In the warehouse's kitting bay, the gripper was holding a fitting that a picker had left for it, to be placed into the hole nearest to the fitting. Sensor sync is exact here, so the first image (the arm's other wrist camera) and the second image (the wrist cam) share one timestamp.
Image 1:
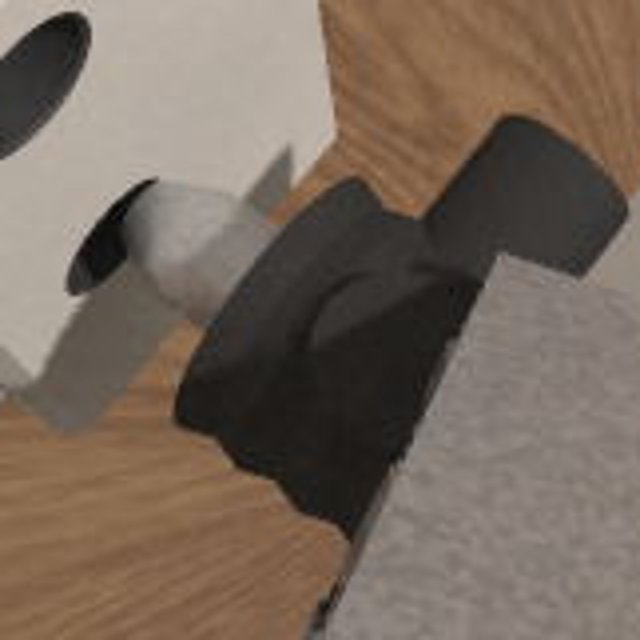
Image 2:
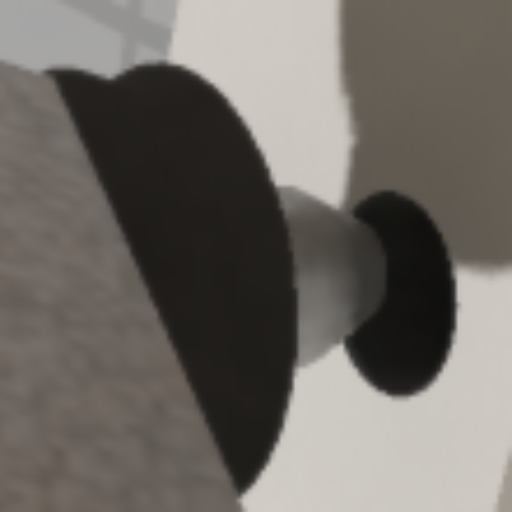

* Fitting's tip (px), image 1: (143,209)
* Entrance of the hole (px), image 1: (115,237)
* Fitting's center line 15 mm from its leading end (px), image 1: (322,338)
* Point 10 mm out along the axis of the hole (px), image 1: (235,325)
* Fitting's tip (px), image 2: (357,269)
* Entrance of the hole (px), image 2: (392,294)
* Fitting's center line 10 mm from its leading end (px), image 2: (184,288)
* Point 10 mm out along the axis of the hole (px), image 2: (219,313)
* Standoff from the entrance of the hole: 0 mm
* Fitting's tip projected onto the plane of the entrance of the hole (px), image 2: (361,269)
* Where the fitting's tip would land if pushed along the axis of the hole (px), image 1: (141,207)
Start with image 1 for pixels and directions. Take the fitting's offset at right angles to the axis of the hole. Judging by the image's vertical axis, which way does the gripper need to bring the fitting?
Down
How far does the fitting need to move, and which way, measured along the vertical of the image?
3 mm toward the bottom
